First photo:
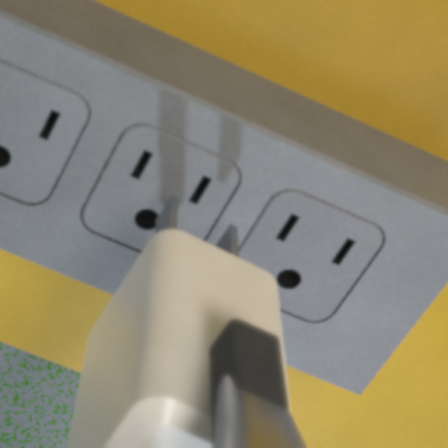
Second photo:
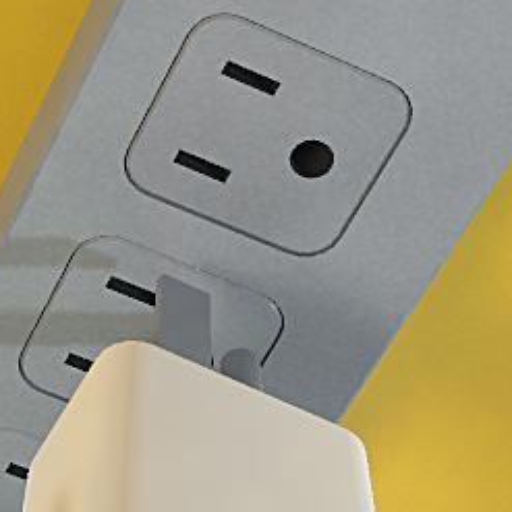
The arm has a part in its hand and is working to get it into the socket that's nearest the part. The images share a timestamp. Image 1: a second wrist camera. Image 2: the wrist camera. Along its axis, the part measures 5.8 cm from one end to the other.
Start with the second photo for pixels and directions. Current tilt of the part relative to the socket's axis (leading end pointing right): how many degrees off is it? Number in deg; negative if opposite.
0
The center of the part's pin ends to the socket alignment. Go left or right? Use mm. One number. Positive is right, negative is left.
-5.7
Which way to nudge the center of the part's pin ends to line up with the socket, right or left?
left
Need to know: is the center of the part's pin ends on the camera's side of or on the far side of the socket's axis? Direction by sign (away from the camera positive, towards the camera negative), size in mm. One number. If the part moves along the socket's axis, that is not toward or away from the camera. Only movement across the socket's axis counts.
-5.2
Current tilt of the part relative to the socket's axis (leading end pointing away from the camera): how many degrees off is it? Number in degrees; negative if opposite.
-1
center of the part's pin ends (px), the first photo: (184, 241)
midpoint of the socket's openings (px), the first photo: (159, 197)
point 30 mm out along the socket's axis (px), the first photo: (151, 299)
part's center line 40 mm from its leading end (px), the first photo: (176, 403)
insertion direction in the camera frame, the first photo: [0.05, -0.40, 0.92]
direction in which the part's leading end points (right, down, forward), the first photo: [0.06, -0.40, 0.92]
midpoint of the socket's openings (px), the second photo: (149, 344)
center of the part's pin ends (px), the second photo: (196, 342)
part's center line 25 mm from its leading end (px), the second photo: (195, 495)
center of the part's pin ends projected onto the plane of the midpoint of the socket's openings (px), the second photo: (196, 312)
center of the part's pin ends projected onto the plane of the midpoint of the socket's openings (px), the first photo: (184, 222)
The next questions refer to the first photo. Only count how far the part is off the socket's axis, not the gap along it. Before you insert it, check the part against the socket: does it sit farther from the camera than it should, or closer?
Farther
